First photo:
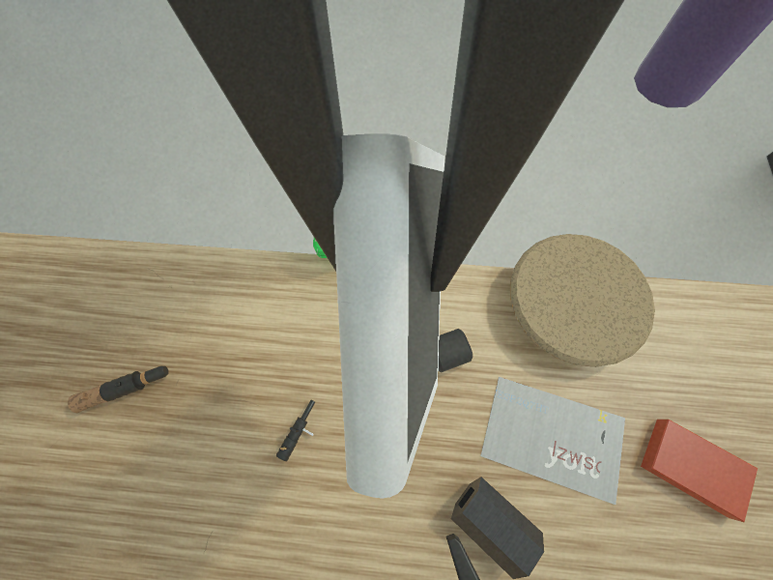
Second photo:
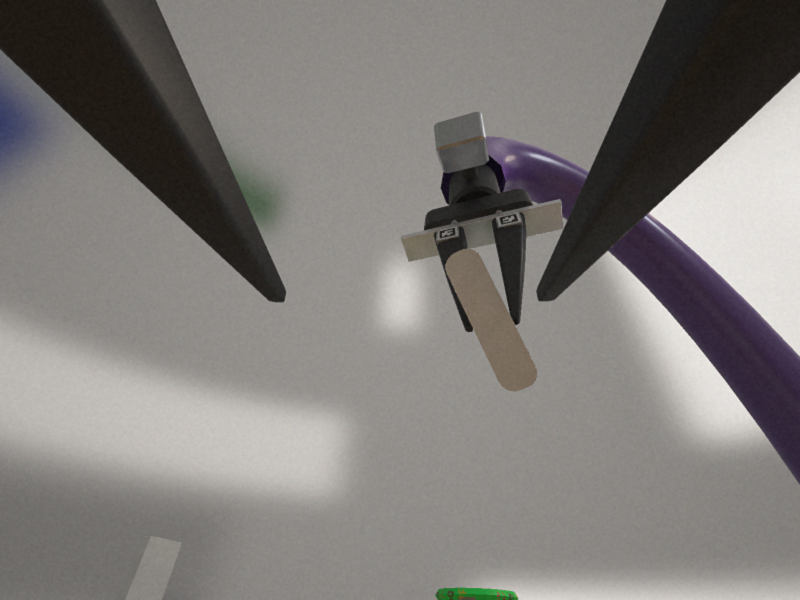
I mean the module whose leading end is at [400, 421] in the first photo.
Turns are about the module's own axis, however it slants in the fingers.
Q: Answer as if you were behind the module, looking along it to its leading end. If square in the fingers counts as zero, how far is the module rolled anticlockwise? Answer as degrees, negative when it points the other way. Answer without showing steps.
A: -16
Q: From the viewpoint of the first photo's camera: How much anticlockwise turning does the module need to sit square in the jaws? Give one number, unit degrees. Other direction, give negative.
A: 16
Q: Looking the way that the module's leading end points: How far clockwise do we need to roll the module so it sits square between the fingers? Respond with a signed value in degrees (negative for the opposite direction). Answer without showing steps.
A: -16
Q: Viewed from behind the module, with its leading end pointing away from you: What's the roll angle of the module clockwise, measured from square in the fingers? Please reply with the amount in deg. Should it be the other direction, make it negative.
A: 16
